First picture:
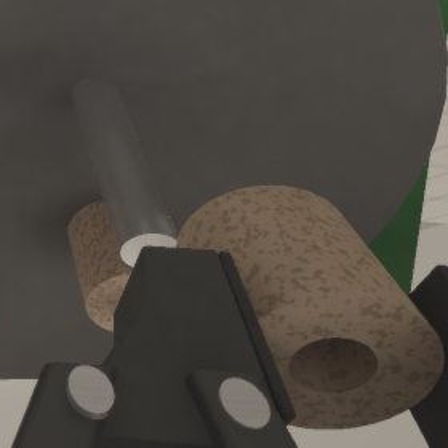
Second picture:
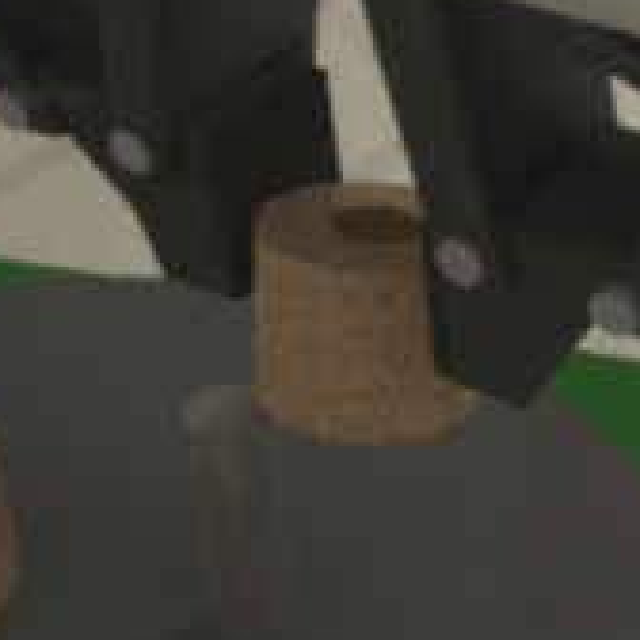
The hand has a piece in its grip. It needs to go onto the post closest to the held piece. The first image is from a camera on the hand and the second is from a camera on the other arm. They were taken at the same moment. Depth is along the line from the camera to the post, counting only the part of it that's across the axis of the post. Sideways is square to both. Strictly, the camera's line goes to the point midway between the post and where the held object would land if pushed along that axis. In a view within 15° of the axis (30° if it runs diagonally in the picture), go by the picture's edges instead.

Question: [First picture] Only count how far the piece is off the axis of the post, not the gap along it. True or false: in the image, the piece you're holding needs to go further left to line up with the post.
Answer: True
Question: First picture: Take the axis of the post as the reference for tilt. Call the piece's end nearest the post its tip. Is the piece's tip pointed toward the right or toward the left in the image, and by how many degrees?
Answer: Toward the left, 3°
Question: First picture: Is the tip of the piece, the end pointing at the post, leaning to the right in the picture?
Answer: No
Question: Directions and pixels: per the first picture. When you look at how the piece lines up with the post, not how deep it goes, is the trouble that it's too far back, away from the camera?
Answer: No
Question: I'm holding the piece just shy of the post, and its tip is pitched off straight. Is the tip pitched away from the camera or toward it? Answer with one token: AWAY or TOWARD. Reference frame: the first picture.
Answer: AWAY
